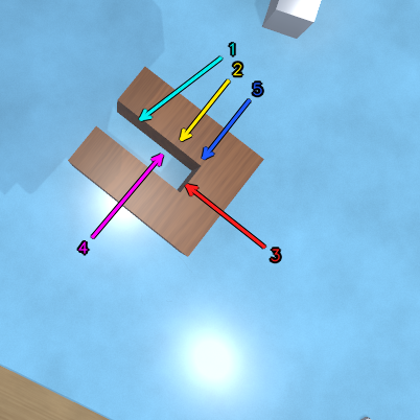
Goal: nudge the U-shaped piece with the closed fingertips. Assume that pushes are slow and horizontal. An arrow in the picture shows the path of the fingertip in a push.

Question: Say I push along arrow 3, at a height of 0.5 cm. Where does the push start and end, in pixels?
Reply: From (264, 246) to (187, 185)

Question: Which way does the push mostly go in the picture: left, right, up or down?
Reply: left

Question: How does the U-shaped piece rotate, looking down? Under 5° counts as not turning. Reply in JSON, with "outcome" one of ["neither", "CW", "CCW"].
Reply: {"outcome": "neither"}
